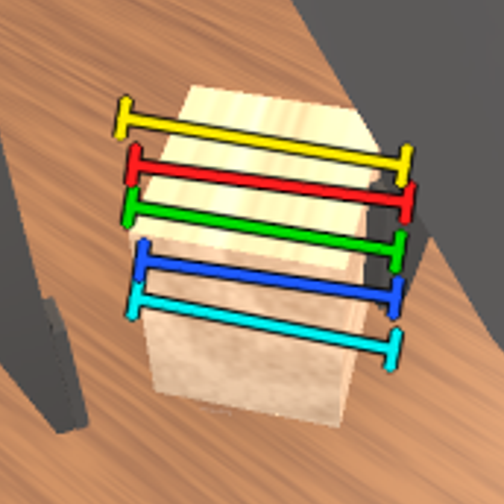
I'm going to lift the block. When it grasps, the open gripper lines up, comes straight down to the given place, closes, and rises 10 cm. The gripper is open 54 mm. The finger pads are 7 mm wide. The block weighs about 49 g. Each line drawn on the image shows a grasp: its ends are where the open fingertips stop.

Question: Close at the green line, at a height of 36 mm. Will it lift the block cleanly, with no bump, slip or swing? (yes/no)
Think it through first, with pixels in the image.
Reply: Open fingertips: [130, 206] and [397, 251]
Way in: clear.
The fingers overlap it by 15 mm from their tips.
Width at the pads: 38 mm
Once gripped, the pads press on it head-on.
Weight: about 49 g
Center of mass: [266, 257], 2 mm horizontally from the middle of where it's gripped
The pads can hold that.
Answer: yes
